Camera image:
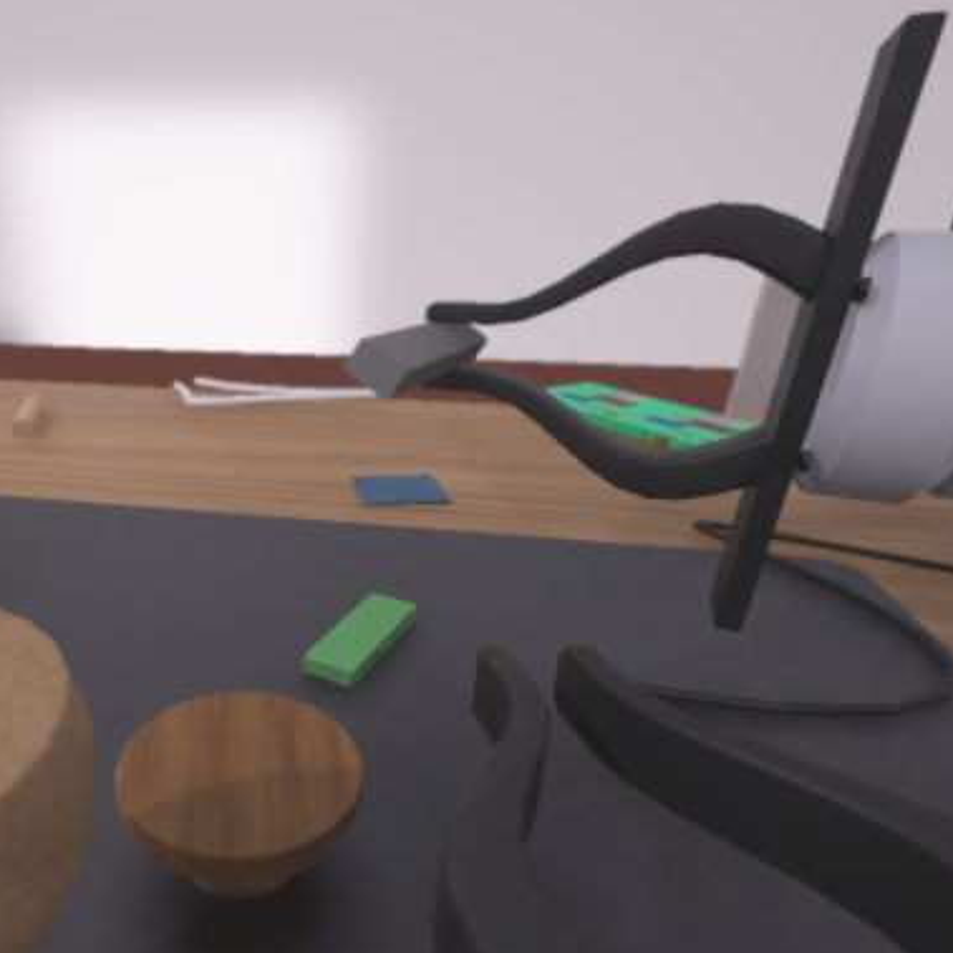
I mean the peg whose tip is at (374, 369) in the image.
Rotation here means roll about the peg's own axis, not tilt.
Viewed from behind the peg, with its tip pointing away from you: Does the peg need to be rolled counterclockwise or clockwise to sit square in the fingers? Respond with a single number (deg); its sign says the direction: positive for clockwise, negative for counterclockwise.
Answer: 31

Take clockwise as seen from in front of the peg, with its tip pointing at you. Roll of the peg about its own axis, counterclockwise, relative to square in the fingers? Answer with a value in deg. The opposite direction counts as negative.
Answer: -31
